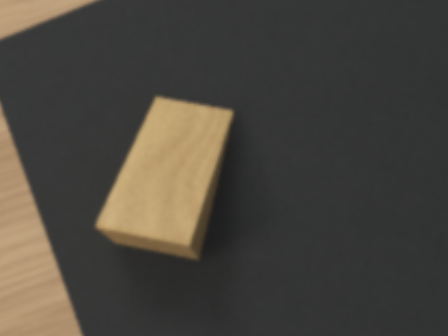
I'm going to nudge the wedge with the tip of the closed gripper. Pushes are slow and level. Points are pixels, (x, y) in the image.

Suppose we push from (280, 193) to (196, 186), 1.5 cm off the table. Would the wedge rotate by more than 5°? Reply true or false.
false
